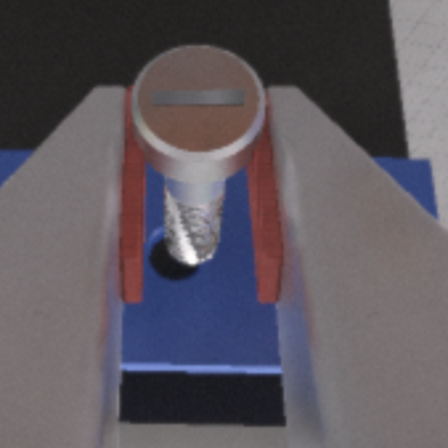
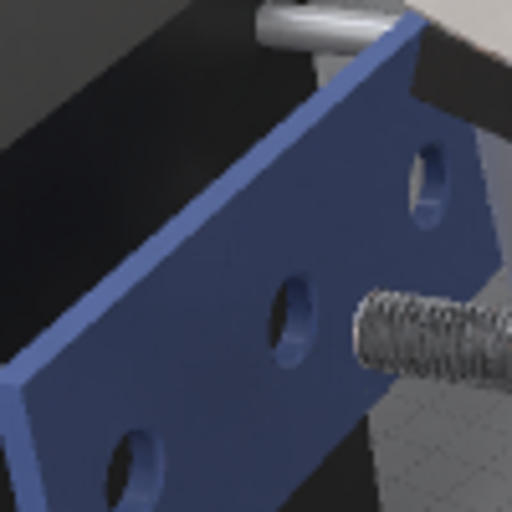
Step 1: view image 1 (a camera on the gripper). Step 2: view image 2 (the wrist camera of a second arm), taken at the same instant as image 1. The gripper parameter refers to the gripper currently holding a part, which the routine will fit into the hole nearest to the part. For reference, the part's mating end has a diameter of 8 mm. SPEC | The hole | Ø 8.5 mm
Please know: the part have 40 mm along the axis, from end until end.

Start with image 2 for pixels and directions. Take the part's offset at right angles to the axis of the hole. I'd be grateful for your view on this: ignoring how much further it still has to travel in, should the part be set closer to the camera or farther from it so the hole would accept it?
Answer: farther

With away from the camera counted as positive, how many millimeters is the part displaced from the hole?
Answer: -3.2 mm
